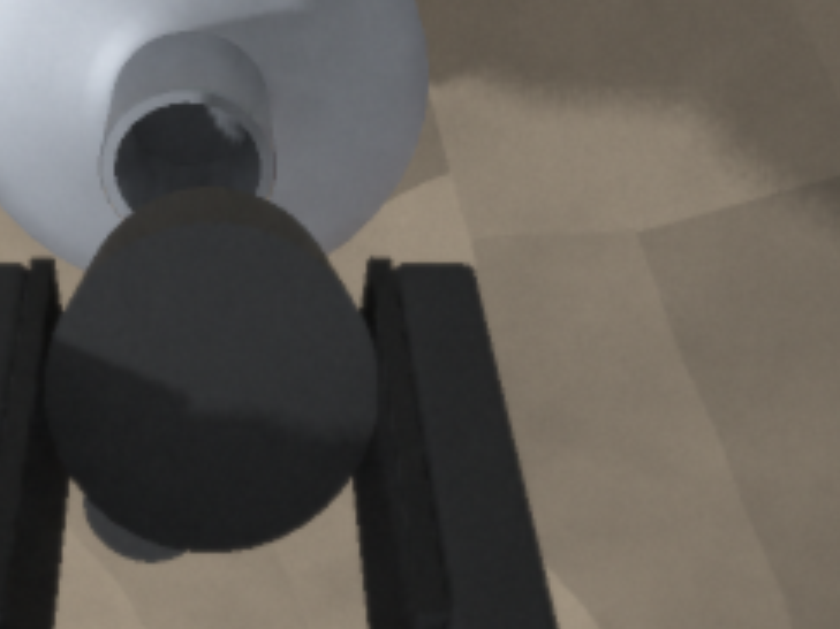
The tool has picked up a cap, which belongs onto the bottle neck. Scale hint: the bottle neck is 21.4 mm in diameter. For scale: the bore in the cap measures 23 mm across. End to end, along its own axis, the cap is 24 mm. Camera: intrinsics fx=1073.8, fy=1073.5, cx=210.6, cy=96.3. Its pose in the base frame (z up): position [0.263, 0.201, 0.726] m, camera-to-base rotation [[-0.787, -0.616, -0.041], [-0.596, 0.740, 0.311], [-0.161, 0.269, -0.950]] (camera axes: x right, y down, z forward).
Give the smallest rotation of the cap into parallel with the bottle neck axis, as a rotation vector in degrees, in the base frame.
[-17, -12, -3]
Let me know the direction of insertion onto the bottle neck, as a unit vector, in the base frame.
[0.20, 0.00, -0.98]
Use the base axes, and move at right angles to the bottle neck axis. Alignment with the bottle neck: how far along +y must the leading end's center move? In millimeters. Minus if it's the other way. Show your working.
Move right ≈ -2.8 mm, along [-0.80, -0.58, -0.16]
Move farther from the camera ≈ -5.6 mm, along [-0.57, 0.82, -0.12]
y: -2.8 × -0.58 + -5.6 × 0.82 = -3.0 mm
=> -3.0
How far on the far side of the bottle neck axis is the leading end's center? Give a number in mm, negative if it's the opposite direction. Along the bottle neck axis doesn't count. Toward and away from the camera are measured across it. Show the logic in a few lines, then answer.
Leading end at (210, 316), bottle neck at (187, 170)
Gap along the axis ≈ 22.1 mm
Pushed straight on, it lands at (209, 211)
Its miss has a component of 41.3 px farther from the camera
Scale that way ≈ 7.36 px/mm
Offset = 41.3 / 7.36 = 5.6 mm
=> 5.6
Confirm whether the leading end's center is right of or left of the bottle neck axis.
Right
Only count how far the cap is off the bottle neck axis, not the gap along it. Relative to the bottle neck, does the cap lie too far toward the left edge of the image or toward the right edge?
It lies too far toward the right edge.
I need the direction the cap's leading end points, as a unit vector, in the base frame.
[-0.01, 0.29, -0.96]
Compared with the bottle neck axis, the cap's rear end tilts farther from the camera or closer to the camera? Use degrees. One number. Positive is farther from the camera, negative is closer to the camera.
-21
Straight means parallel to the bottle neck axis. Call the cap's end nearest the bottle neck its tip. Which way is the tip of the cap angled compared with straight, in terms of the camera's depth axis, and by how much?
Away from the camera, 21°
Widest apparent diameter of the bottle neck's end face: 172 px
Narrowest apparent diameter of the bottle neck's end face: 153 px
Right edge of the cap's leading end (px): (340, 318)
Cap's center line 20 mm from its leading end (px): (211, 373)
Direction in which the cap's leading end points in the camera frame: [-0.01, -0.03, 1.00]
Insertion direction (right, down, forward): [0.00, -0.39, 0.92]
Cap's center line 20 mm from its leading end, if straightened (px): (210, 451)
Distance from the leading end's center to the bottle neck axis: 6.3 mm
